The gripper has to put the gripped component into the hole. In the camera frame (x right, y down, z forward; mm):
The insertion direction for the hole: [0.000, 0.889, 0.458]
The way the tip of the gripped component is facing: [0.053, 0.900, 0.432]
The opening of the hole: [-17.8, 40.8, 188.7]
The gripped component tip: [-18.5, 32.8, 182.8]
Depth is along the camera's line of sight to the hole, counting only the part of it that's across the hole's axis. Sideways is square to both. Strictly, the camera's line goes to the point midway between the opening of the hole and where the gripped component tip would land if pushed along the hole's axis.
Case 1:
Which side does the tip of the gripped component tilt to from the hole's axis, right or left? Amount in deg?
2.8 deg right

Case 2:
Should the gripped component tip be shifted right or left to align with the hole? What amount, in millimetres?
1 mm right

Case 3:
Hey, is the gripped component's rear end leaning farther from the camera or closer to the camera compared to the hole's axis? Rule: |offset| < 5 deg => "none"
none

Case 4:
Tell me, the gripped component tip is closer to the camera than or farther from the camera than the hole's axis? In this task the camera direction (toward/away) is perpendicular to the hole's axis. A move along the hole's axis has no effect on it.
closer
